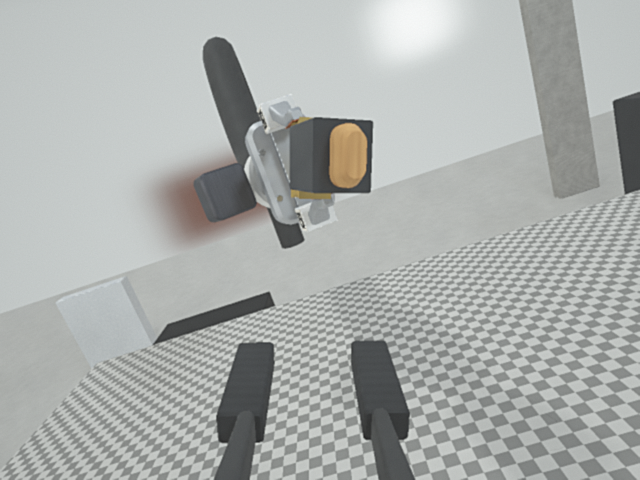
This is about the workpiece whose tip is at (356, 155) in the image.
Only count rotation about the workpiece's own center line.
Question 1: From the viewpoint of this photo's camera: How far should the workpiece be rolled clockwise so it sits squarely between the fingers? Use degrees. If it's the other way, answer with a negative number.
-20.2
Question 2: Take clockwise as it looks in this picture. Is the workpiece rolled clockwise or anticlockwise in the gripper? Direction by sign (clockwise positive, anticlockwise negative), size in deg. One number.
+20.2
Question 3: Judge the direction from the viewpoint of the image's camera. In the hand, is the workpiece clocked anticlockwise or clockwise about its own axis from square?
clockwise
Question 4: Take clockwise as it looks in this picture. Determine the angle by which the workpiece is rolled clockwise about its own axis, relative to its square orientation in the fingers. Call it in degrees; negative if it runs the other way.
+20.2
